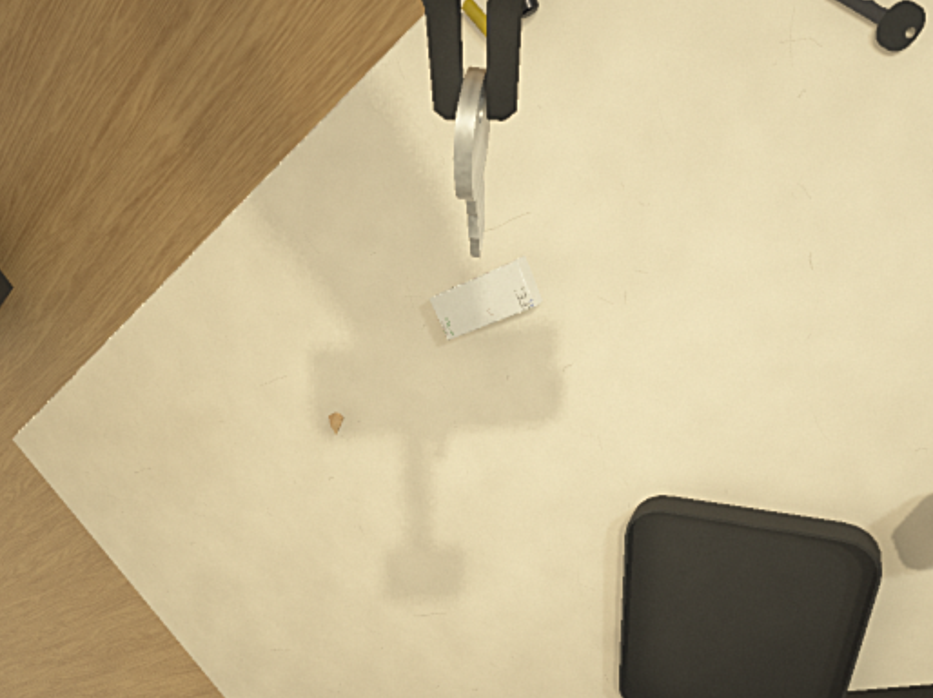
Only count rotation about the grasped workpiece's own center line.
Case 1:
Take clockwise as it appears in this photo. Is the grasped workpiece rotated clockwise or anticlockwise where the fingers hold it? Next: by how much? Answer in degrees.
9.2 deg clockwise

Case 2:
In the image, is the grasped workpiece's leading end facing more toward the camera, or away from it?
away

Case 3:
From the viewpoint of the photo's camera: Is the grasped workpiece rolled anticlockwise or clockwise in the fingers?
clockwise

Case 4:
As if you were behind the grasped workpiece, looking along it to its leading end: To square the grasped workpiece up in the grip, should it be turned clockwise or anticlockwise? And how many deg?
9.2 deg anticlockwise

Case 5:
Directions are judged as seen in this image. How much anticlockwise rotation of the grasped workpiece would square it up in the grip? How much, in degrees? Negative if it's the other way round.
9.2
